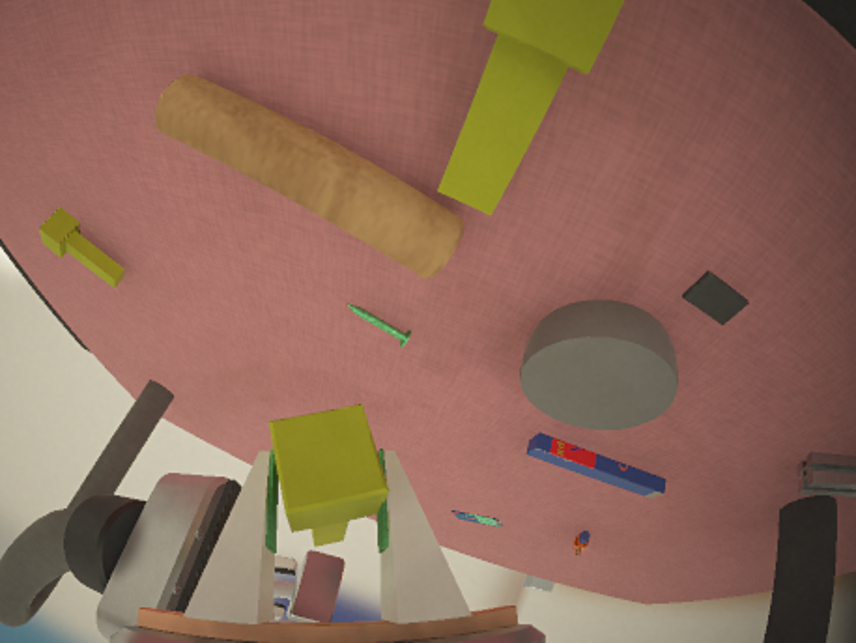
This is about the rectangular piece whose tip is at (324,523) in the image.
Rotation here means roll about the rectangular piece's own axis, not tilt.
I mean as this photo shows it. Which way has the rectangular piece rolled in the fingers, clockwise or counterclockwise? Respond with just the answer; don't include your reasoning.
Counterclockwise
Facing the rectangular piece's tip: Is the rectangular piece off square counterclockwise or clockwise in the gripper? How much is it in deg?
12° clockwise
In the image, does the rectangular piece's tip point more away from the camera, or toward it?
Away
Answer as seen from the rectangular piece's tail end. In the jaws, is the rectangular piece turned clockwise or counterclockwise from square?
Counterclockwise
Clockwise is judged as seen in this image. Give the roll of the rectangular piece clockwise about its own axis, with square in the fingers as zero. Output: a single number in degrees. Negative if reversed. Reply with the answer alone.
-12
